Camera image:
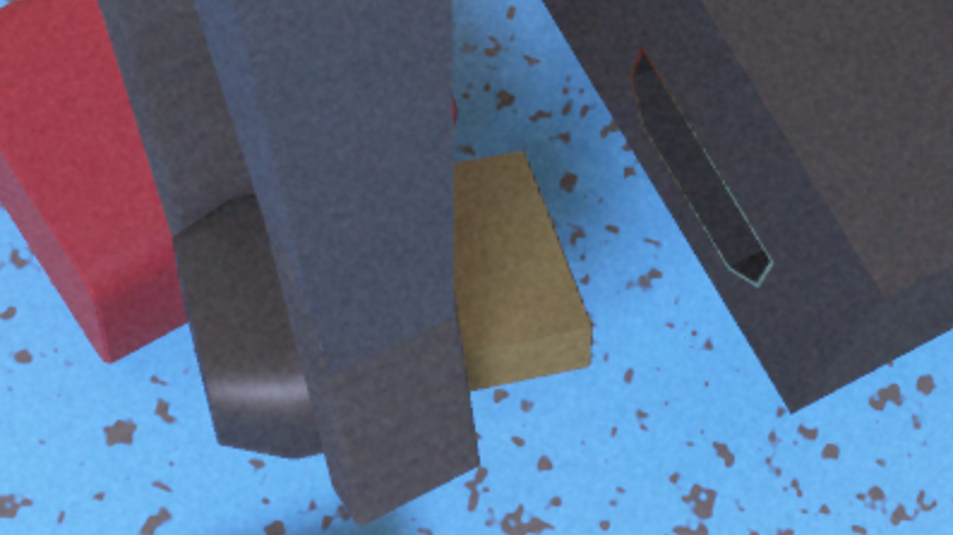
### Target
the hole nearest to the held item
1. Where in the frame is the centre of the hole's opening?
(696, 175)

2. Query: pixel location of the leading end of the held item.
(557, 269)

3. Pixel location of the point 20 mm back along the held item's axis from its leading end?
(343, 310)

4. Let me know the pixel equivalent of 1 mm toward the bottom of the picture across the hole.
11.0

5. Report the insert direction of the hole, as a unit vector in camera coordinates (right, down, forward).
[0.84, -0.44, 0.32]

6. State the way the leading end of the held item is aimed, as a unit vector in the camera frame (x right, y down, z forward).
[0.95, -0.20, 0.26]

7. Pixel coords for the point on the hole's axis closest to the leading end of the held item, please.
(564, 238)

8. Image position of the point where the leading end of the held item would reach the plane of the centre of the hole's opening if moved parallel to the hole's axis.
(685, 207)

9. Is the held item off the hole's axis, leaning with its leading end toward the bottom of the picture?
yes

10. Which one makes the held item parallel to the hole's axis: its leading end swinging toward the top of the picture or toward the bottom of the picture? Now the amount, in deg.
14 deg up

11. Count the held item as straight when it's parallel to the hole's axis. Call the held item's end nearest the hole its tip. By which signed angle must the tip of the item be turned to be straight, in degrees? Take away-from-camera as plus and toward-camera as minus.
+5°

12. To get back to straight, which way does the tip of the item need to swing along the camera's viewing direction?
Away from the camera

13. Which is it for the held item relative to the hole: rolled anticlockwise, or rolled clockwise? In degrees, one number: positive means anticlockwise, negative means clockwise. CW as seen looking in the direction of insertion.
22

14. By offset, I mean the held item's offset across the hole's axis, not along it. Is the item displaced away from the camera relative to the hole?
Yes

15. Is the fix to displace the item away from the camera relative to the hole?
No

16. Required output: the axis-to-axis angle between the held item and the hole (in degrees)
15
